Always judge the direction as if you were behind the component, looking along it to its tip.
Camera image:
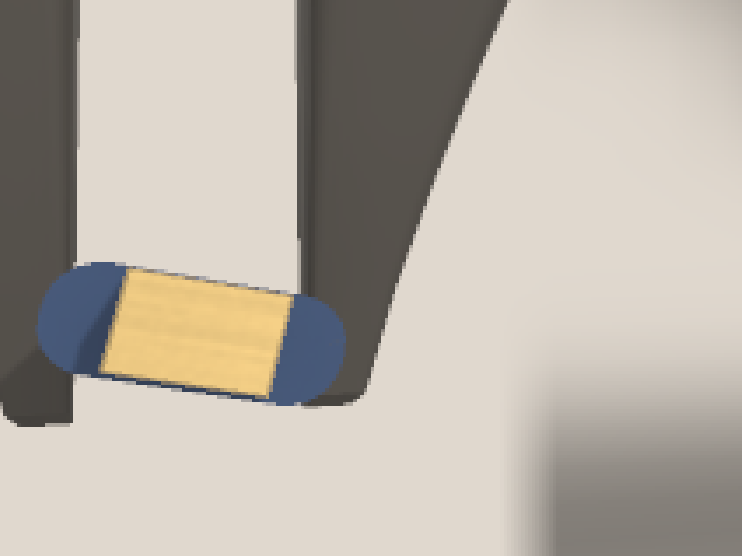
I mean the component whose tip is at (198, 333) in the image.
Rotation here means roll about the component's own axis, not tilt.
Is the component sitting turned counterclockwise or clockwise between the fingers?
Counterclockwise
